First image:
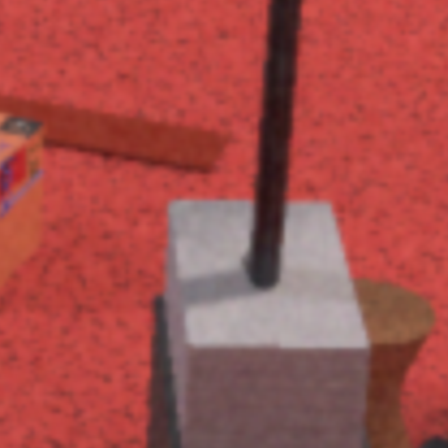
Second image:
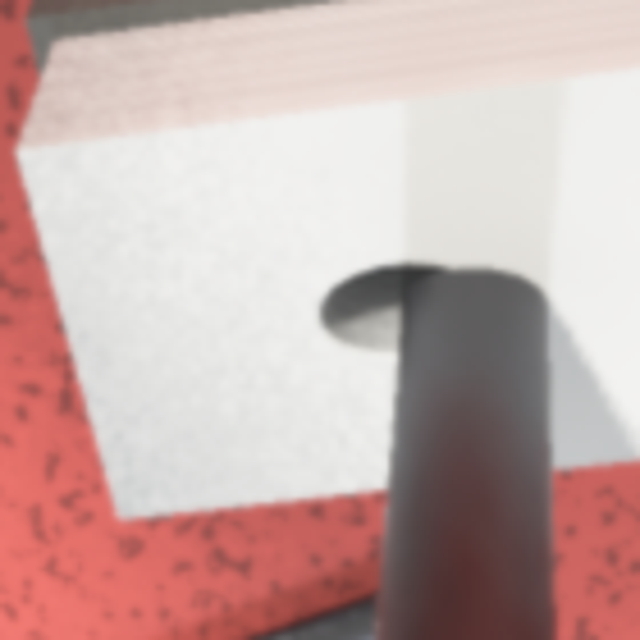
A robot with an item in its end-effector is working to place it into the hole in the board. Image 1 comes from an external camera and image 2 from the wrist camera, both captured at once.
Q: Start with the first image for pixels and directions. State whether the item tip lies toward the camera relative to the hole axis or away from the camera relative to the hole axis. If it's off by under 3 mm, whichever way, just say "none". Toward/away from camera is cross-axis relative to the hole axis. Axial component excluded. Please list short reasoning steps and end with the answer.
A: The first image: tip at (264, 277), hole at (261, 263)
The second image: tip at (474, 302), hole at (399, 309)
Let g be the gap along the axis, d the offset away from the first image's camera, and s the offset to the right in the first image
s ≈ 0.6 mm
In the first image it looks -2.3 mm out along the axis: 0.89 g + 0.45 d = -2.3
In the second image it looks 5.7 mm across the axis (right is positive): -1.0 d - 0.07 s = 5.7
Solving: g = 0.3 mm, d = -5.7 mm
Answer: Toward
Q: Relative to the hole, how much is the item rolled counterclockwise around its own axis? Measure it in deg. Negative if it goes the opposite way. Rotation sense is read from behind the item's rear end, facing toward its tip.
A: -7
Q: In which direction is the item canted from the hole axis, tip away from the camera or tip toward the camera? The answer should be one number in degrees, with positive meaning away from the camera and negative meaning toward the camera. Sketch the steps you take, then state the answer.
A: If it were straight, the item would be seen about 63° from end-on
It's seen about 64° from end-on
Its rear end leans 64 - 63 = 1° away from the camera, so its tip points toward the camera
Answer: -1
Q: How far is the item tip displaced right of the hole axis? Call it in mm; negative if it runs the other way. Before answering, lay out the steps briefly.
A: Tip at (264, 277), hole at (261, 263)
Gap along the axis ≈ 0.2 mm
Pushed straight in, it lands at (263, 278)
Its miss has a component of 3.6 px right
Scale that way ≈ 5.59 px/mm
Offset = 3.6 / 5.59 = 0.6 mm
Answer: 0.6
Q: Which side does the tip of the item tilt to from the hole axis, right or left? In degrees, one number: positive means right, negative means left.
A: -1
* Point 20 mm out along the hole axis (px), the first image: (267, 160)
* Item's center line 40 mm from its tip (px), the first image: (280, 66)
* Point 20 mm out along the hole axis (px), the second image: (393, 445)
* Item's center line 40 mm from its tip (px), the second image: (467, 595)
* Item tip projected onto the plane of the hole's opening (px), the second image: (474, 300)
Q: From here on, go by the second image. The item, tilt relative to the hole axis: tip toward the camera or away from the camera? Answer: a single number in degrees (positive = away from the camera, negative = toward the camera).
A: 1
